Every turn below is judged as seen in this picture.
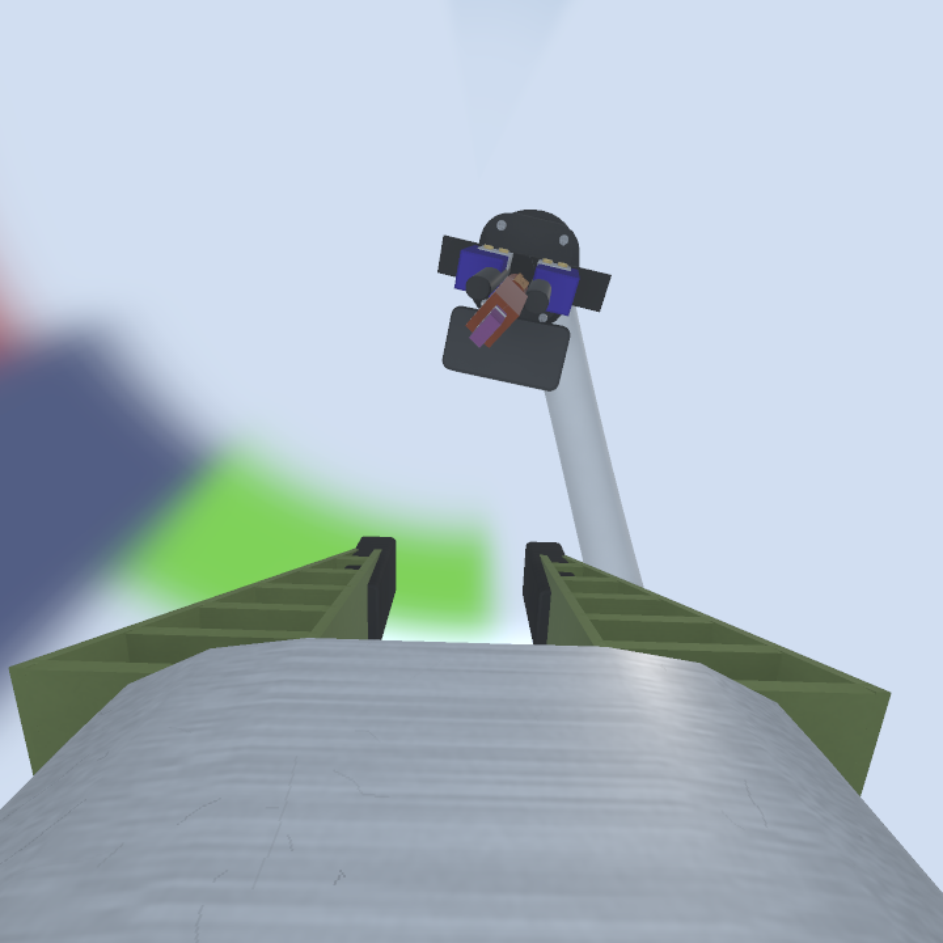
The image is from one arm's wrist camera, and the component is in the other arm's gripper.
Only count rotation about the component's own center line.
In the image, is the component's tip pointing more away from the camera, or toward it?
toward

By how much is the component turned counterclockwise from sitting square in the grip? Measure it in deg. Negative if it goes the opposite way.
-30
